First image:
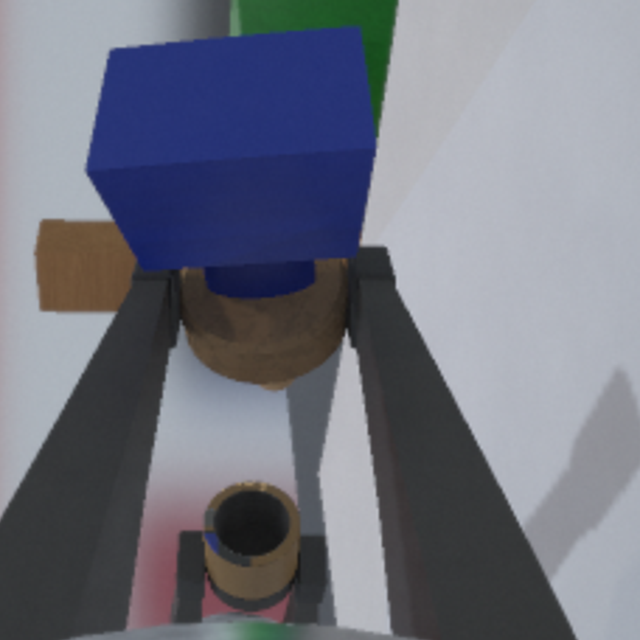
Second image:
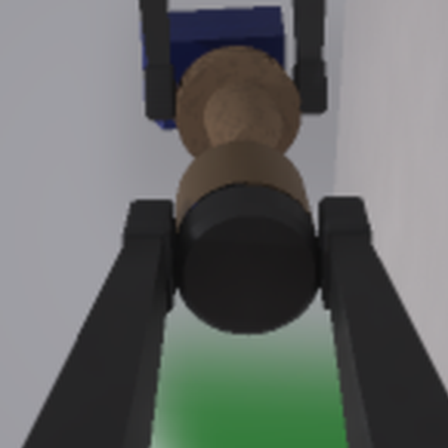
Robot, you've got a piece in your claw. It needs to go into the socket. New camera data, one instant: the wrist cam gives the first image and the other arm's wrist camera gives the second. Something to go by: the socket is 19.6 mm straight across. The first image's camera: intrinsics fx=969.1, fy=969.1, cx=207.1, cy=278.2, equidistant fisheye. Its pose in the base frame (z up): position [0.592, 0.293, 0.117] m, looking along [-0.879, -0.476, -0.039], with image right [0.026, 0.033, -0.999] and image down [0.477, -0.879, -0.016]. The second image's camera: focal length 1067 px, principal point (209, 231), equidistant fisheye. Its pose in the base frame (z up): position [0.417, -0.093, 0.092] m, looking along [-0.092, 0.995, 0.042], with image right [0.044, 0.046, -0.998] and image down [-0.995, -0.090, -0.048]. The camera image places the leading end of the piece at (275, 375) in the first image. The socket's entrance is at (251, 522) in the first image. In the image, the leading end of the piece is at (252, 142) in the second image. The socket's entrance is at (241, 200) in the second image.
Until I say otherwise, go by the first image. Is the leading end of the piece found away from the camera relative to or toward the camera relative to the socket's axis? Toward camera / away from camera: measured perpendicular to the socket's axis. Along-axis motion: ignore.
away
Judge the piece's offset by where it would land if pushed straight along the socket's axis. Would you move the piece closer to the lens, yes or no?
Yes
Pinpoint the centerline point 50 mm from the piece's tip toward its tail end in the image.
(250, 214)
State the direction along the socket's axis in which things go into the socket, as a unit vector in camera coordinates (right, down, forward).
[0.04, 0.67, 0.74]
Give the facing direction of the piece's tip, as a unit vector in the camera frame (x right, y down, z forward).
[0.14, 0.66, 0.74]
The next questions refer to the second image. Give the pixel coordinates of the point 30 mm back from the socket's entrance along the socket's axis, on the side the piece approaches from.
(235, 148)
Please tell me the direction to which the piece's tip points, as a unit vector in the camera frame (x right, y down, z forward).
[0.13, 0.42, -0.90]
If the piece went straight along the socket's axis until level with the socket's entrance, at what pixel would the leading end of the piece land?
(266, 235)
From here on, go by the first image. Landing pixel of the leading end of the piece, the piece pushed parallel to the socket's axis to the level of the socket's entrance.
(271, 496)
